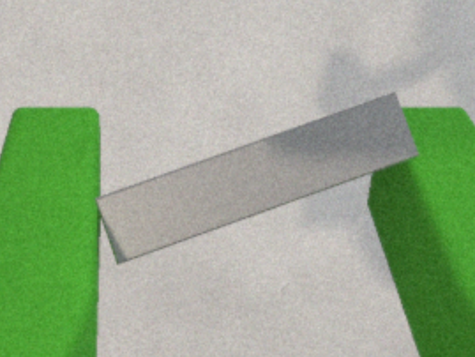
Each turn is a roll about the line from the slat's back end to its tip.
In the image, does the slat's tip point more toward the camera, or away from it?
Away
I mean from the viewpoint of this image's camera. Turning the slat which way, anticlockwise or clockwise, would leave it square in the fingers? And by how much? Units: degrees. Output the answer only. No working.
Clockwise, 19 deg
